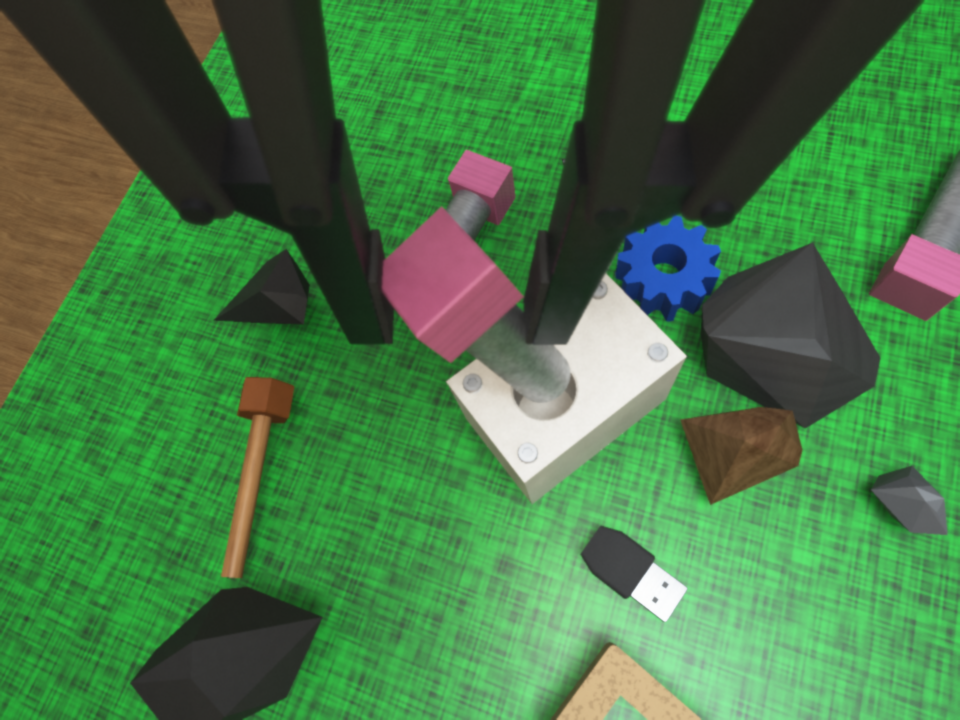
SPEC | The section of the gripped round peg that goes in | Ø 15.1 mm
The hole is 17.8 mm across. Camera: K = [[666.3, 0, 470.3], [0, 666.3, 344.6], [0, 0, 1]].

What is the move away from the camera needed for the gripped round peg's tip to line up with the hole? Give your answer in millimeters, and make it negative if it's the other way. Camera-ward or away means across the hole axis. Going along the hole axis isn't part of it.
0
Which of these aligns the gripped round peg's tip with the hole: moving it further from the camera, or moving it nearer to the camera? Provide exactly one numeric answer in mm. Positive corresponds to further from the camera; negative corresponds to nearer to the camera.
0
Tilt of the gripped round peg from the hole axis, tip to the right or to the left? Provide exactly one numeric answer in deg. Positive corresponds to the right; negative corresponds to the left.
+17
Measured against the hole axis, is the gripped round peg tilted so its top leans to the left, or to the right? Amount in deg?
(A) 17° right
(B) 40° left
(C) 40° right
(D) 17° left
D
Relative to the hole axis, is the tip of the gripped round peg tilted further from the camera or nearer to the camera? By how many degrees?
nearer, 2°
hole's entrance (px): (544, 388)
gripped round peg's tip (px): (543, 375)
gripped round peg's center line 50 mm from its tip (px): (461, 299)
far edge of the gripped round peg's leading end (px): (540, 349)
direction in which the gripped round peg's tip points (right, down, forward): [0.42, 0.35, 0.84]
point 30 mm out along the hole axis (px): (540, 350)
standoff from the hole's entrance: 10 mm
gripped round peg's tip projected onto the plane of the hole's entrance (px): (544, 386)
